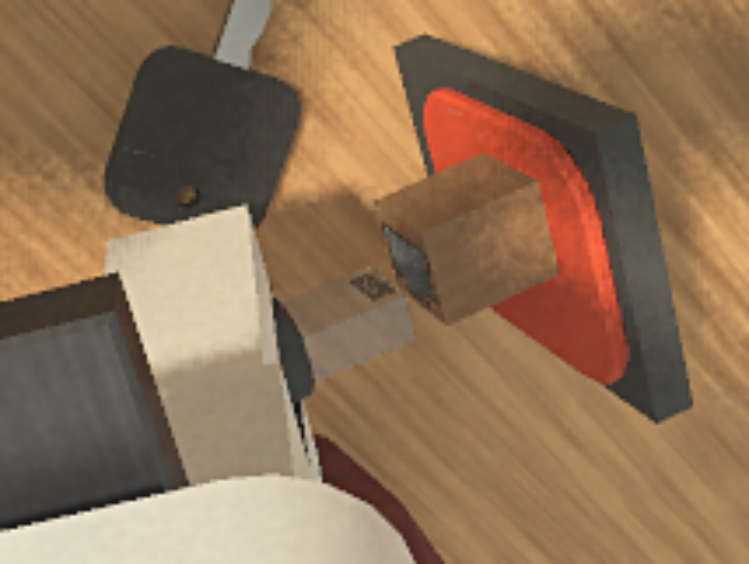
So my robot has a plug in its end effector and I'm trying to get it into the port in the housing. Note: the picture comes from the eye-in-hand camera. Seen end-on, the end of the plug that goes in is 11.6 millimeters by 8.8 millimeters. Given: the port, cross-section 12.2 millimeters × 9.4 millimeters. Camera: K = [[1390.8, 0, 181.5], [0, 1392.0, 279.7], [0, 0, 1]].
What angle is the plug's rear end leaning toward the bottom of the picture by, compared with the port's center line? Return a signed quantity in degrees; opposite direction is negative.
-2

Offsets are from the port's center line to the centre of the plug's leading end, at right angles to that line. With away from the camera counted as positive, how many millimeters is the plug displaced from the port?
-7 mm

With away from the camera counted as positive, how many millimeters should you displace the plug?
7 mm

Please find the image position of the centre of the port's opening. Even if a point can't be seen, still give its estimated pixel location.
(409, 262)

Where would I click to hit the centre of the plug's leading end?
(392, 301)

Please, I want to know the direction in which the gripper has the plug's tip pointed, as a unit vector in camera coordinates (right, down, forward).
[0.92, -0.36, 0.17]

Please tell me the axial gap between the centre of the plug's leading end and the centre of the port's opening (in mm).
6

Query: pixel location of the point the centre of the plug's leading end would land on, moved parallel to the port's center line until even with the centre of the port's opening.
(434, 281)

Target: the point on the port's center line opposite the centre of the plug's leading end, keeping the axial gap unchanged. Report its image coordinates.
(368, 281)
